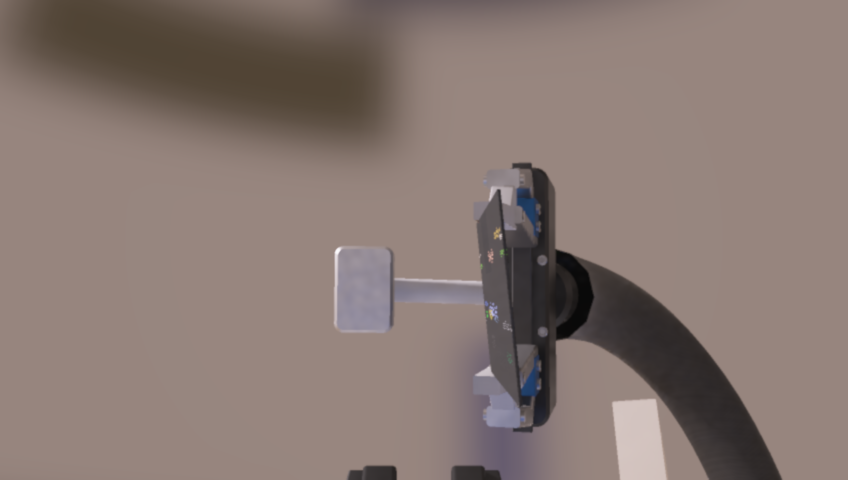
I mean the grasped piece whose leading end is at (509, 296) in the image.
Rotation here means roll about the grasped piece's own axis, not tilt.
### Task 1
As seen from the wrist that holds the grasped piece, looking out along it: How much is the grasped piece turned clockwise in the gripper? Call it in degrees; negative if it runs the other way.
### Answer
6
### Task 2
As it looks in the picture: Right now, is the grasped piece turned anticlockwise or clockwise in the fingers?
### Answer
anticlockwise
